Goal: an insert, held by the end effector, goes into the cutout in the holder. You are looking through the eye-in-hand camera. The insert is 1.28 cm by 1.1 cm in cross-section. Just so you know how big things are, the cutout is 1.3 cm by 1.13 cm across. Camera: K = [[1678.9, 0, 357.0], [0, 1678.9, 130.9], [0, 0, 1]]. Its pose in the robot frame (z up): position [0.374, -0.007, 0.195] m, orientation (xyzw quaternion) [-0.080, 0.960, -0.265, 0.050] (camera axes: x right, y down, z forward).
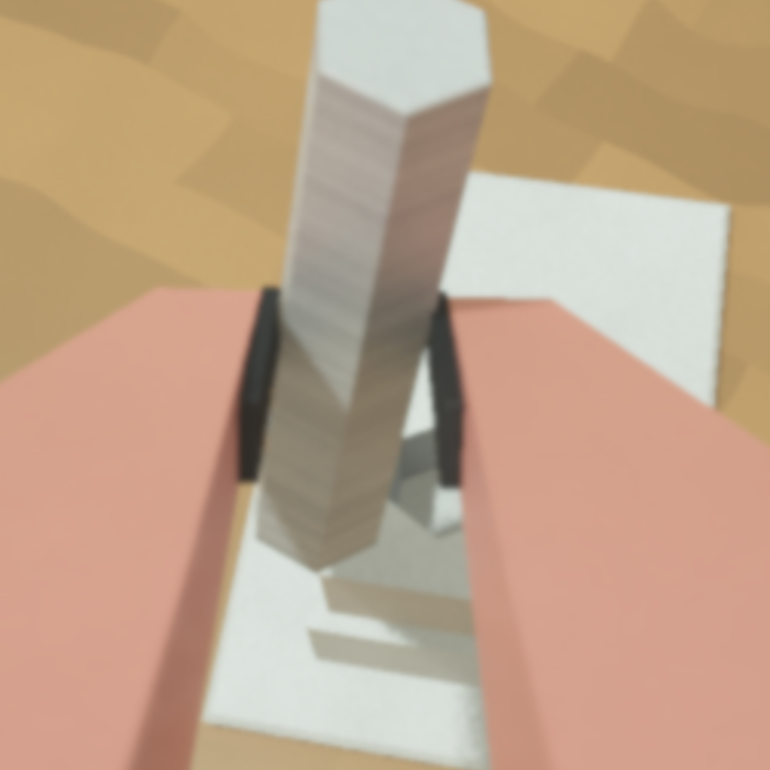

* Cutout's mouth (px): (447, 477)
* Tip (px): (315, 511)
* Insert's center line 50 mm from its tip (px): (381, 159)
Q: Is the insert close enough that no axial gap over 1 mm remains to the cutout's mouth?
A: No
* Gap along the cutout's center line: 15.9 mm
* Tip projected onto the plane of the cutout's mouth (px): (327, 563)
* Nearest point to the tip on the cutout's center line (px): (445, 419)
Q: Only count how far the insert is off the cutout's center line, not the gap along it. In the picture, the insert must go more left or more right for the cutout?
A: More right
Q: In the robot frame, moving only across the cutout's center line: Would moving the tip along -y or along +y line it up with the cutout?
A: -y
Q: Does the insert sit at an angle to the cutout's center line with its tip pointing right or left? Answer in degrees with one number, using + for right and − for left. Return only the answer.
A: -11
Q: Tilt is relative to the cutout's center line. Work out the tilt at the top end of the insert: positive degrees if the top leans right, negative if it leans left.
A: +11°
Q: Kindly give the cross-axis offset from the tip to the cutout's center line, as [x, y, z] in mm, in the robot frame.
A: [-10.4, -10.7, 0.0]
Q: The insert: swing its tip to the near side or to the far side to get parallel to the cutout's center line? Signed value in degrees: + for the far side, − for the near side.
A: 9
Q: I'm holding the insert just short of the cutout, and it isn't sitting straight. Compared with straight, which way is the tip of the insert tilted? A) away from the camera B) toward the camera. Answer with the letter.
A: B
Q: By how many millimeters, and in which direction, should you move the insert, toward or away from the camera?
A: 7.3 mm away from the camera
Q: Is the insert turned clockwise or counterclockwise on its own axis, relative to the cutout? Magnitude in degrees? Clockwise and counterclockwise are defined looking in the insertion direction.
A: Counterclockwise, 11 degrees
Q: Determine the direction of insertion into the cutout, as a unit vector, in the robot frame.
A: [0.00, 0.00, -1.00]
